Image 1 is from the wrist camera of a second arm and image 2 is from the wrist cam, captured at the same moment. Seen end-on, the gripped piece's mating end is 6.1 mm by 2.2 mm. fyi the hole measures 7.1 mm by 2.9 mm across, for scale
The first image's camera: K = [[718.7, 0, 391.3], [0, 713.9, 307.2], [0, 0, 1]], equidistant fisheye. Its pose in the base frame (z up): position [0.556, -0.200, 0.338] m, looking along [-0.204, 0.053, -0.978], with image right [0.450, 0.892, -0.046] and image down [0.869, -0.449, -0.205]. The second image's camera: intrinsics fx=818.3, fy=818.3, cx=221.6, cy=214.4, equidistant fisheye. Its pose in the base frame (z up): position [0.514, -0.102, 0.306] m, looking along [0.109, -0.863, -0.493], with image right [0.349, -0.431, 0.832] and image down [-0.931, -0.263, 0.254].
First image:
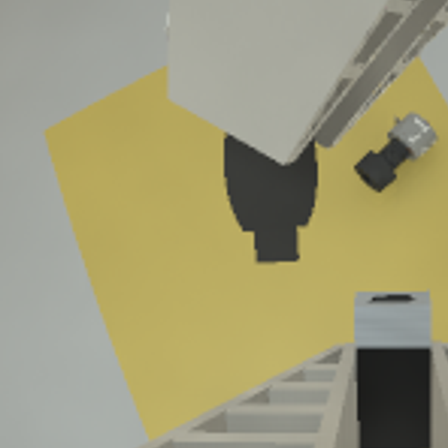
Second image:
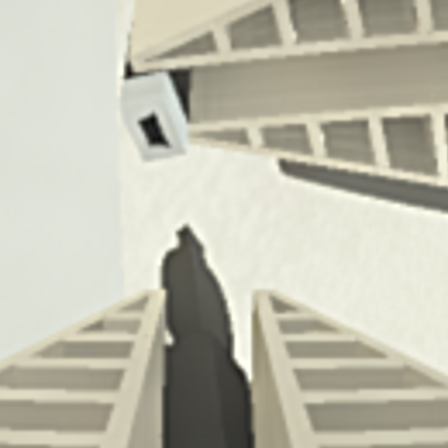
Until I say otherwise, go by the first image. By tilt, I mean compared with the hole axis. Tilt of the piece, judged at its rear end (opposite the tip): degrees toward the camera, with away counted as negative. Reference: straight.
7°
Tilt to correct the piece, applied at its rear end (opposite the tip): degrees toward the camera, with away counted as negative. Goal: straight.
-7°
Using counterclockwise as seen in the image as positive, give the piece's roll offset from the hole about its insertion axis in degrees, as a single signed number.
9
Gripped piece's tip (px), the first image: (277, 259)
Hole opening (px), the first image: (392, 298)
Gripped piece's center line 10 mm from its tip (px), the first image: (272, 192)
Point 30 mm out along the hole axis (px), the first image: (389, 87)
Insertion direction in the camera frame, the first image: [0.01, 0.94, 0.33]
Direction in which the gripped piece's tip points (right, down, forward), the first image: [0.01, 0.90, 0.44]
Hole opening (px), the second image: (153, 131)
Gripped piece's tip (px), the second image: (189, 236)
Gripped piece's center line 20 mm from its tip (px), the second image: (201, 345)
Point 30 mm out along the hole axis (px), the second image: (136, 303)
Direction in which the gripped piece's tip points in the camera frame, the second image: [-0.11, -0.71, 0.70]
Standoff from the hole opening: 6.3 mm
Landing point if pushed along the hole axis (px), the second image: (190, 206)
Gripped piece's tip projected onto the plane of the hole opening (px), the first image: (280, 301)
